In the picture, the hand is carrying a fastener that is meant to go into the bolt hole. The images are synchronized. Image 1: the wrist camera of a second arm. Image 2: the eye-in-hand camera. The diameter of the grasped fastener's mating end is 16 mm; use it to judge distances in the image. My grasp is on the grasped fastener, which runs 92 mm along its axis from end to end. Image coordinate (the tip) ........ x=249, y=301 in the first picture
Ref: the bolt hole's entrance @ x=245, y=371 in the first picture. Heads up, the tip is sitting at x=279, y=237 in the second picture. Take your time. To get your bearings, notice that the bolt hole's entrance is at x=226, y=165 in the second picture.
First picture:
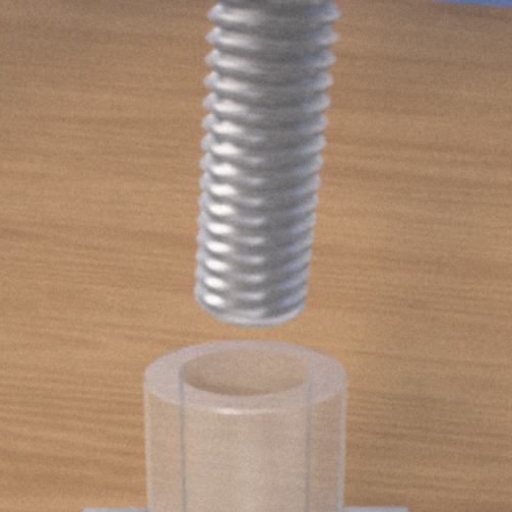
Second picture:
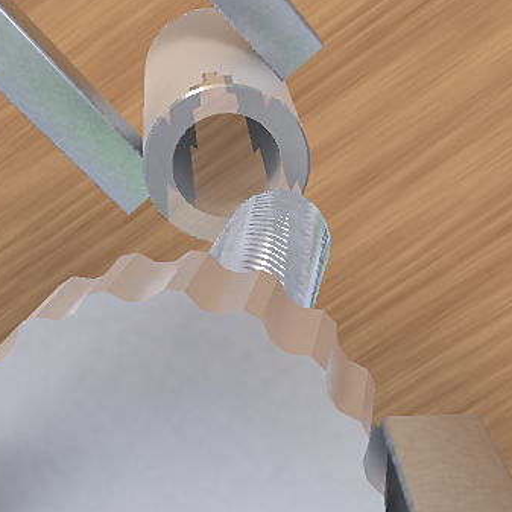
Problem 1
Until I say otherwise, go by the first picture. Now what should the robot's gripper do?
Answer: Tilt the fastener's rear end 4° to the left and 13° further from the camera, pivoting on its tip. Shift the fastener 0.0006 m to the left and 0.0125 m nearer to the camera. Then guide it straight in.
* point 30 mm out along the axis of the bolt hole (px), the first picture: x=244, y=133
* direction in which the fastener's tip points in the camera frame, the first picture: [-0.08, 0.87, 0.48]
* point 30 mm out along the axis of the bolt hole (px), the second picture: x=238, y=237
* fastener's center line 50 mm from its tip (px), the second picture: x=230, y=345
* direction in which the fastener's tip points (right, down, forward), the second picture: [0.19, -0.16, 0.97]
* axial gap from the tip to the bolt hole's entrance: 0.0057 m
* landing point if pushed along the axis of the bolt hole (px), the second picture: x=276, y=224
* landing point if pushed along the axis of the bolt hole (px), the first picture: x=249, y=340
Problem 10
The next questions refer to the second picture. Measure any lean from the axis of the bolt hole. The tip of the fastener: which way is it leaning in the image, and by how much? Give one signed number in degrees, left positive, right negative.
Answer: -10°
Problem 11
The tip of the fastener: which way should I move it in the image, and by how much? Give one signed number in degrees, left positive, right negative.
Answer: 10°
